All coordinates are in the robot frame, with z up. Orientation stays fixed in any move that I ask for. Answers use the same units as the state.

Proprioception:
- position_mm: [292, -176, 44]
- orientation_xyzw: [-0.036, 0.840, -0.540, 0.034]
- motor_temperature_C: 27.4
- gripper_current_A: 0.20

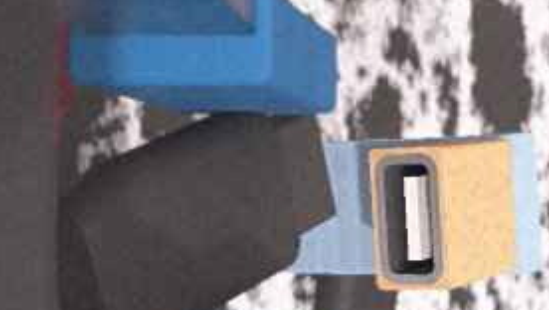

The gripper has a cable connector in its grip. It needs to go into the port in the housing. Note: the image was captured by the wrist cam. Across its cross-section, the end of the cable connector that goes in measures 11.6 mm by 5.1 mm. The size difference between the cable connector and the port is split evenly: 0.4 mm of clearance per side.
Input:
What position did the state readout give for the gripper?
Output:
[292, -176, 44]
